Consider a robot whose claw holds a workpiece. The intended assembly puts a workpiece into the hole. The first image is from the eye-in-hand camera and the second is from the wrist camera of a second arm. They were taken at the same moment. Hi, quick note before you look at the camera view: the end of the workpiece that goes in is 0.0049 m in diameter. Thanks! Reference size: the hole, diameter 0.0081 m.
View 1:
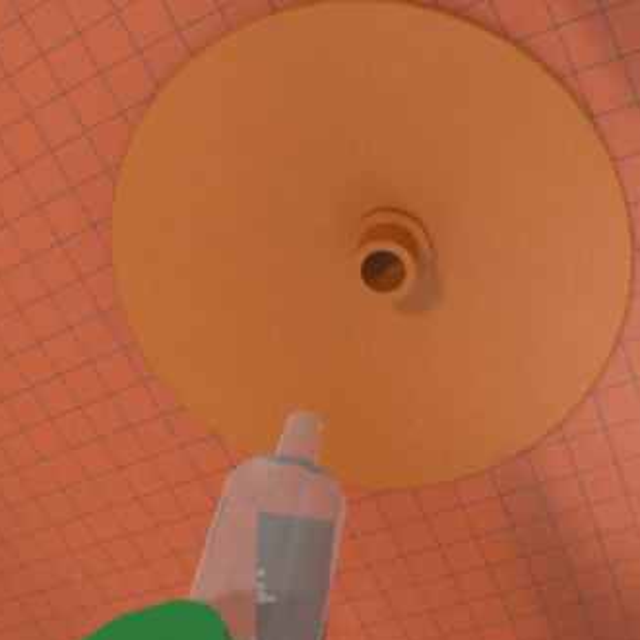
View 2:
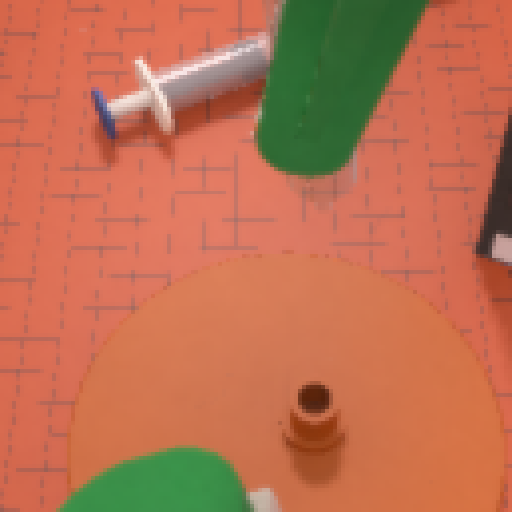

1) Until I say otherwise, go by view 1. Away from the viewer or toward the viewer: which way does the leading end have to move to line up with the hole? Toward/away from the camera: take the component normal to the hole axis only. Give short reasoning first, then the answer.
View 1: leading end at [304, 423], hole at [383, 271]
View 2: leading end at [323, 203], hole at [314, 398]
Let g be the gap along the axis, d the offset away from view 1's camera, and s the offset to the right in view 1
s ≈ -4.2 mm
In view 1 it looks 18.5 mm out along the axis: 0.38 g + 0.93 d + 0.03 s = 18.5
In view 2 it looks 35.3 mm out along the axis: 0.44 g - 0.73 d - 0.53 s = 35.3
Solving: g = 64.6 mm, d = -6.4 mm
Answer: Away
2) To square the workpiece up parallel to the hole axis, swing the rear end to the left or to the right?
Left
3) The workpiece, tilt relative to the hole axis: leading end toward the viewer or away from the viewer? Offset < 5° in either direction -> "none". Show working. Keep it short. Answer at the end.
Leading end at [304, 423]
20 mm back along its center line: [270, 556]
If it were straight, that would be at [268, 531]
The difference has a component of 24.1 px away from the viewer
At about 8.02 px/mm, that's 24.1 / 8.02 = 3.0 mm
Its rear end leans asin(3.0 / 20) = 9° that way, so its leading end points toward the viewer
Answer: Toward
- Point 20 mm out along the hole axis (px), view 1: [370, 318]
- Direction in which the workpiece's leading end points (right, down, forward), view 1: [0.19, -0.68, 0.71]
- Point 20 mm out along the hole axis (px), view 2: [316, 356]
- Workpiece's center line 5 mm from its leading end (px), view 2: [322, 190]
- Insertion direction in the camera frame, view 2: [0.02, 0.57, 0.82]
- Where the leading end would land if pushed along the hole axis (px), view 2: [316, 369]
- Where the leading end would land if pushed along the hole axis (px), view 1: [369, 233]
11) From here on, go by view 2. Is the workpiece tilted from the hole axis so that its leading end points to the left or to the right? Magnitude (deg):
Right, 3°
